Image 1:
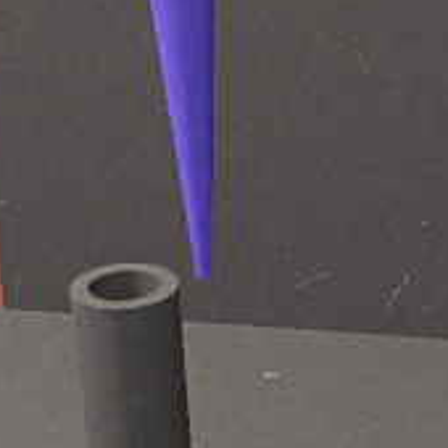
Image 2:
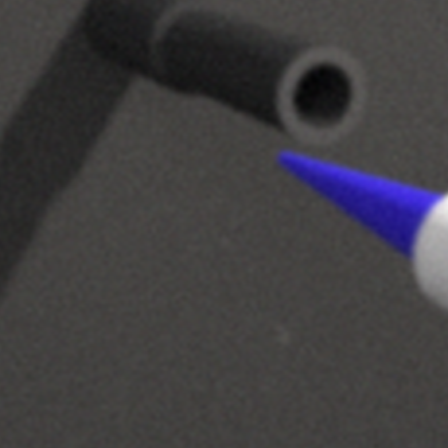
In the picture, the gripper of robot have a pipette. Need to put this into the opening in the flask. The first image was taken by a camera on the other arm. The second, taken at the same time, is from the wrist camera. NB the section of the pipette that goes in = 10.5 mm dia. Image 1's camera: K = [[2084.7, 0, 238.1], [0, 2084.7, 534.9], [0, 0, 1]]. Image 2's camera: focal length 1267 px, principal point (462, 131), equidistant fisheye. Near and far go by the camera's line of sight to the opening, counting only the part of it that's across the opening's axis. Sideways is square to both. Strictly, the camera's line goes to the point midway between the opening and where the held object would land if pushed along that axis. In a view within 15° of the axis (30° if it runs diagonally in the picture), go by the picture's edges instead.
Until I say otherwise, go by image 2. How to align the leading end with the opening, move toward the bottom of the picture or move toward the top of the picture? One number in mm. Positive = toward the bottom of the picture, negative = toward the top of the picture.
-12
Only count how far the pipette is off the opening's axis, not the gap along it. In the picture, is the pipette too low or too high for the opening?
It's too low in the picture.
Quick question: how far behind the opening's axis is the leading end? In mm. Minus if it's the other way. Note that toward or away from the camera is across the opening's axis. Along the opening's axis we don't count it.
-3
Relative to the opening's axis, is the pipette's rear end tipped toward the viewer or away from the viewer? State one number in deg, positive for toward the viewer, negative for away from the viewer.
0
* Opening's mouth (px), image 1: (124, 285)
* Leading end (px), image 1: (204, 275)
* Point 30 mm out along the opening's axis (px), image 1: (106, 92)
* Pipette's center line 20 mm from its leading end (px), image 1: (194, 148)
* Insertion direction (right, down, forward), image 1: [0.06, 0.85, 0.52]
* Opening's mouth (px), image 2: (323, 95)
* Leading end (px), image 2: (283, 159)
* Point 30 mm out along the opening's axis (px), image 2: (418, 132)
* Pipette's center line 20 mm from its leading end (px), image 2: (341, 187)
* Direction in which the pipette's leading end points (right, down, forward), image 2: [-0.55, -0.19, 0.82]
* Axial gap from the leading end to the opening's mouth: 2 mm
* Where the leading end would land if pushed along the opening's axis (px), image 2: (279, 157)
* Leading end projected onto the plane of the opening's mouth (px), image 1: (205, 285)
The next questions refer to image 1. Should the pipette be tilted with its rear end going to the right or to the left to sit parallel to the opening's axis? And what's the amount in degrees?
0 deg
